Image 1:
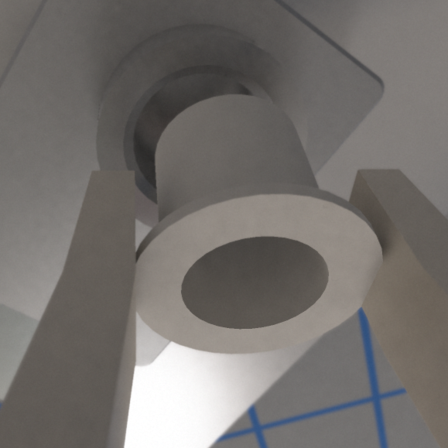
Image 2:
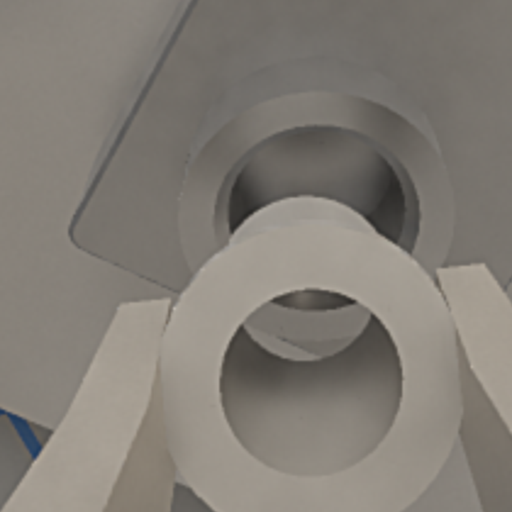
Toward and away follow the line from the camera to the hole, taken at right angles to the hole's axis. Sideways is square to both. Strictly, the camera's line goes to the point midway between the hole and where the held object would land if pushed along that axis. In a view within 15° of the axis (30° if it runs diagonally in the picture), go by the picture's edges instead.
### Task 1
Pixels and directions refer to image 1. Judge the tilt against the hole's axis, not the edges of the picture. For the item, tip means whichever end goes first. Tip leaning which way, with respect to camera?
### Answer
Toward the camera.

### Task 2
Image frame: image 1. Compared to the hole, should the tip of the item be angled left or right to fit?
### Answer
Left.

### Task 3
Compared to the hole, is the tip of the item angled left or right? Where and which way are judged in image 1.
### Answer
Right.

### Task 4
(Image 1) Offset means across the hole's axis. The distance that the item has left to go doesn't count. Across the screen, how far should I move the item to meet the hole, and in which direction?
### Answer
3.2 mm to the left

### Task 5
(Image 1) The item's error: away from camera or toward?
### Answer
Toward the camera.

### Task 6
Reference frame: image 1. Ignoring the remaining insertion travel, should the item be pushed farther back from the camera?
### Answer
Yes.

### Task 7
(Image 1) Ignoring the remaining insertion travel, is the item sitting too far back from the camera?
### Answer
No.
